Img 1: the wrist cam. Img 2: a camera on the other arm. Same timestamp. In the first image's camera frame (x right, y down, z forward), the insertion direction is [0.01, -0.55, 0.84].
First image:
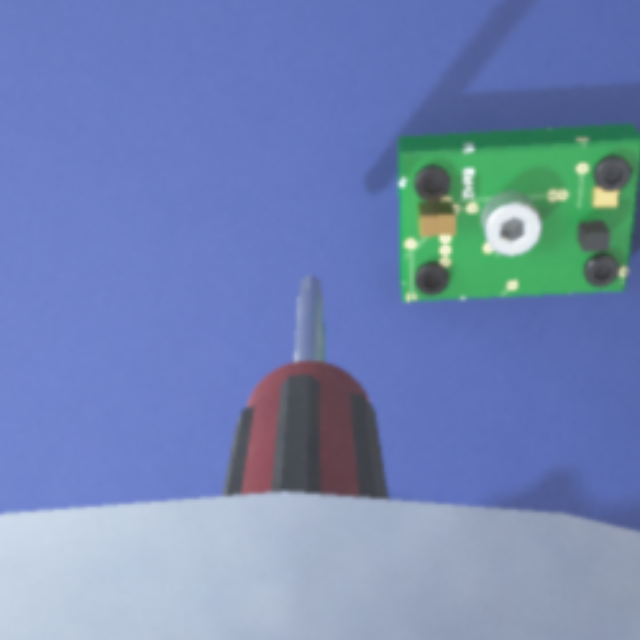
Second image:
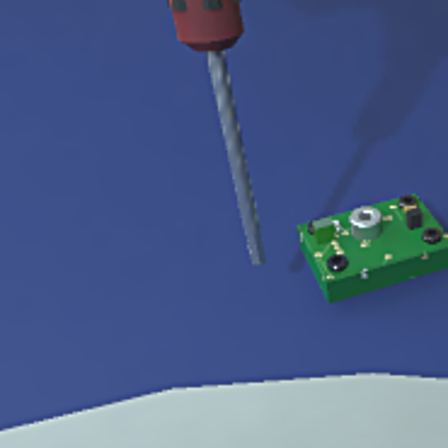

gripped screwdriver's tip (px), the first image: (311, 286)
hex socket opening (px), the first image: (514, 230)
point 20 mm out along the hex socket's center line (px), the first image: (534, 280)
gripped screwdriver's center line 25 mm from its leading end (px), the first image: (310, 326)
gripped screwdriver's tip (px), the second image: (259, 262)
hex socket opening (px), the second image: (365, 215)
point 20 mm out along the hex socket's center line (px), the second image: (362, 161)
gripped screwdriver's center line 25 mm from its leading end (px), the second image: (242, 183)
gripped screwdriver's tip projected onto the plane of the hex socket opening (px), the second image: (259, 264)
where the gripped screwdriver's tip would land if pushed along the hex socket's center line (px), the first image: (311, 284)

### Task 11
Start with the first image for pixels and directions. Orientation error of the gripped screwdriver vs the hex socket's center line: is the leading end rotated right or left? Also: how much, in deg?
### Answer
left, 3 degrees

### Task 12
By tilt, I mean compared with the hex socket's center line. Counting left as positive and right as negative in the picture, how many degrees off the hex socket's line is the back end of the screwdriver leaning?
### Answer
-3°

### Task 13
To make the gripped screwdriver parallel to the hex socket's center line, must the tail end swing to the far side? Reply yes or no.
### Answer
yes

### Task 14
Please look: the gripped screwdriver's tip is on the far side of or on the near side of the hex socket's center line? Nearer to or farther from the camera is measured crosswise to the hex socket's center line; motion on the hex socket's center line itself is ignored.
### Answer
far side

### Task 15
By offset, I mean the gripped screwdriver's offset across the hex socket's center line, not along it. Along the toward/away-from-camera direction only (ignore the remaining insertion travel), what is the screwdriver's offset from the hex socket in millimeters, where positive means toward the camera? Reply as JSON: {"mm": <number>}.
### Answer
{"mm": -3}
